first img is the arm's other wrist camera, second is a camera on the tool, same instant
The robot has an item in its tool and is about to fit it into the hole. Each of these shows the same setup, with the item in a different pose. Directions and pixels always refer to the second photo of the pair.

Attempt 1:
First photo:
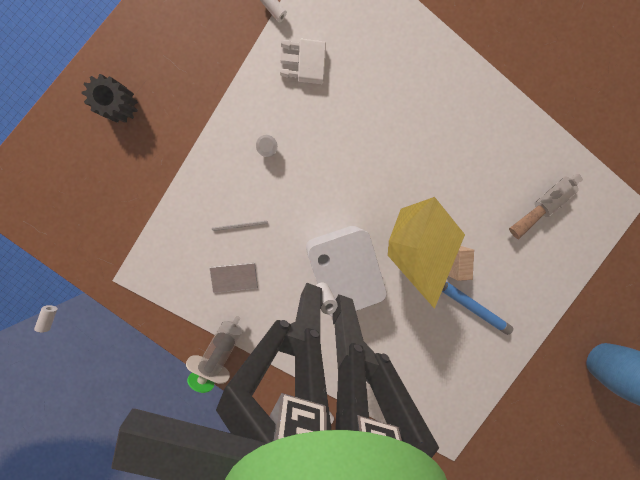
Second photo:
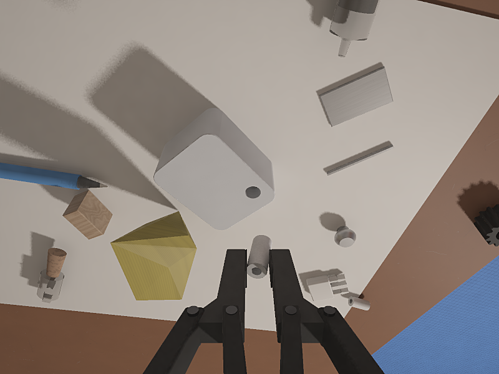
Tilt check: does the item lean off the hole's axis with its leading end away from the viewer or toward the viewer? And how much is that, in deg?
away, 8°
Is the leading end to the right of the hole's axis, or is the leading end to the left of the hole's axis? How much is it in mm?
right, 5 mm
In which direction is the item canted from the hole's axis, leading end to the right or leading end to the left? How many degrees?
right, 10°
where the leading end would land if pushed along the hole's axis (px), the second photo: [259, 180]
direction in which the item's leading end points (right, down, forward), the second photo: [0.17, -0.51, 0.84]

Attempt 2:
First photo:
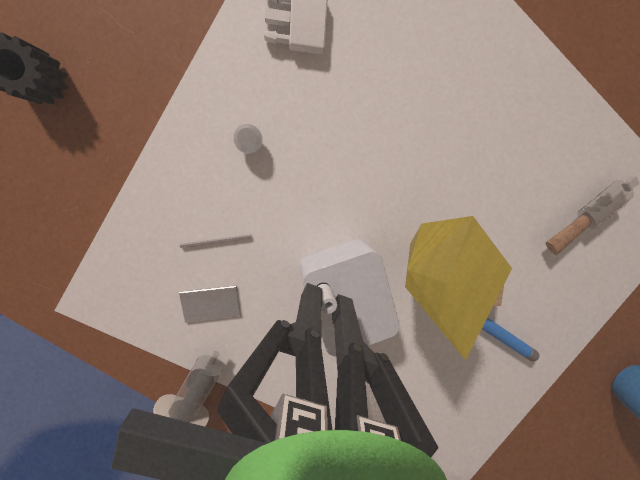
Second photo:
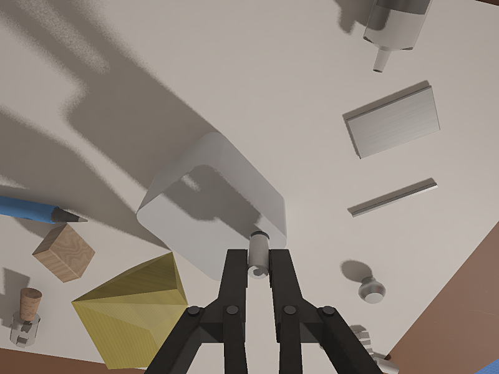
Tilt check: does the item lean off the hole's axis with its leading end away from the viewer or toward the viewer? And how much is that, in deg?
0°
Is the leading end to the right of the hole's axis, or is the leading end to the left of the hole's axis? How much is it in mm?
0 mm
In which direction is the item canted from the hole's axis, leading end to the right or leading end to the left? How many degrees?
0°
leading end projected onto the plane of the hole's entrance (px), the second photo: [259, 238]
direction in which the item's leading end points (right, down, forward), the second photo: [0.06, -0.57, 0.82]

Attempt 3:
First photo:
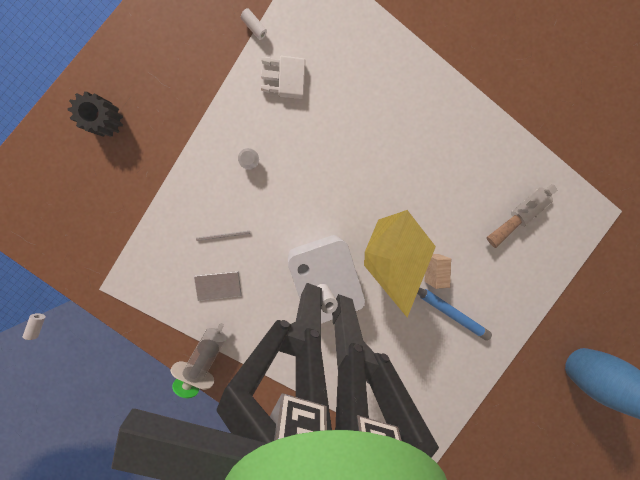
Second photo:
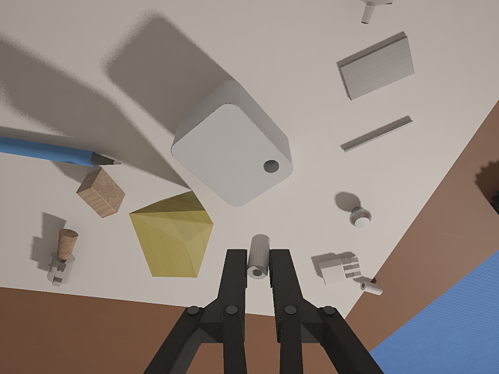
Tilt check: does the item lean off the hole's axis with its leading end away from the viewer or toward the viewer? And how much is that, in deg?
away, 3°
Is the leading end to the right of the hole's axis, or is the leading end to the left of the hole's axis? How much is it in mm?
left, 9 mm
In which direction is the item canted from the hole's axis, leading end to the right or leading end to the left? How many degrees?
right, 7°
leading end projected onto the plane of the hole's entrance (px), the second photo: [258, 172]
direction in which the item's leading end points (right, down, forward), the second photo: [0.12, -0.59, 0.80]

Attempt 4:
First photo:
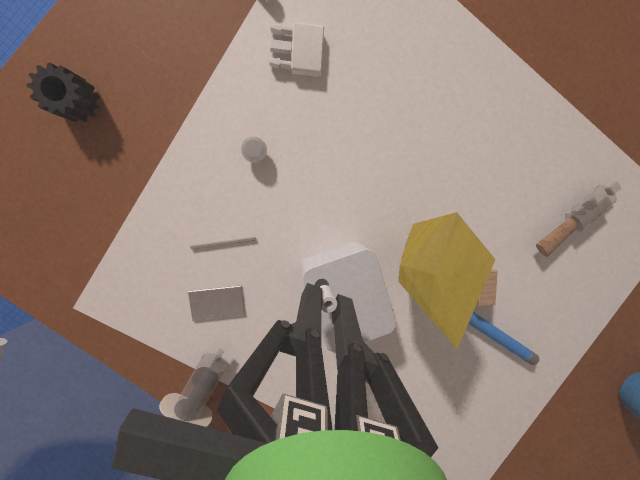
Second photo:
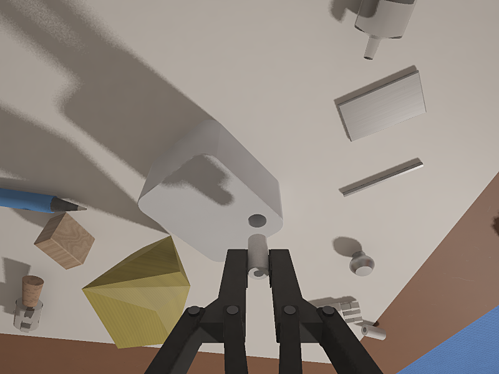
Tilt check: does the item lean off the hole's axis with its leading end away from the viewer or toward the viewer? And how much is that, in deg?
0°
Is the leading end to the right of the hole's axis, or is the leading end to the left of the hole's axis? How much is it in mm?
0 mm
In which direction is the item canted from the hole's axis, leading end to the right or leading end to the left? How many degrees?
0°
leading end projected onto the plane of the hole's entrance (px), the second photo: [257, 220]
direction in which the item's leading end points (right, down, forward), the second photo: [0.00, -0.63, 0.78]

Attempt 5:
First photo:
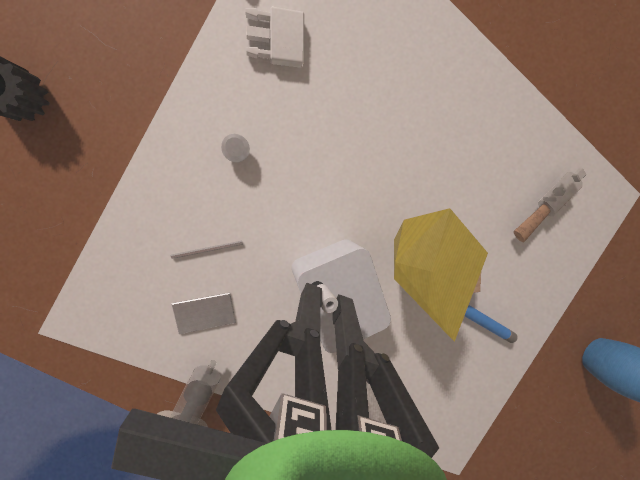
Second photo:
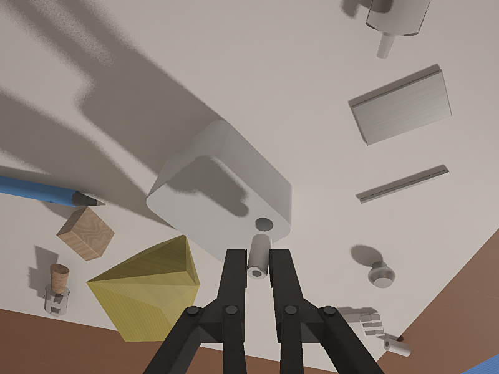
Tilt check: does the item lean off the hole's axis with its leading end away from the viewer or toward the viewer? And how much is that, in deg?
0°
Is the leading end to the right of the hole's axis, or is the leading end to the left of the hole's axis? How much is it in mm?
0 mm
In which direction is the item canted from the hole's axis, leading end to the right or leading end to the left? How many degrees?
right, 2°
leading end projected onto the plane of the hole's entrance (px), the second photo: [263, 226]
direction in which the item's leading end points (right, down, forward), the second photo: [0.16, -0.62, 0.77]
